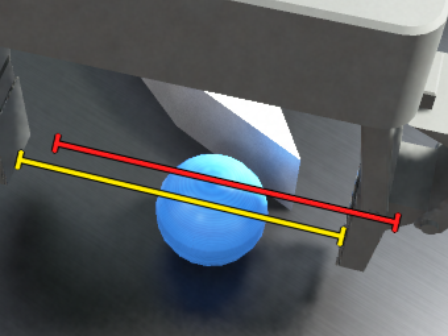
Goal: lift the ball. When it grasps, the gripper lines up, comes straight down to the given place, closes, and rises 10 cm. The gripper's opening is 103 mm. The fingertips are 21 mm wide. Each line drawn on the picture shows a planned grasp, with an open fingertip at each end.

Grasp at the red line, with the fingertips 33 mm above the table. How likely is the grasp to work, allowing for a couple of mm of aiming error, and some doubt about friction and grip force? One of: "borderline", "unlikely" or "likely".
unlikely
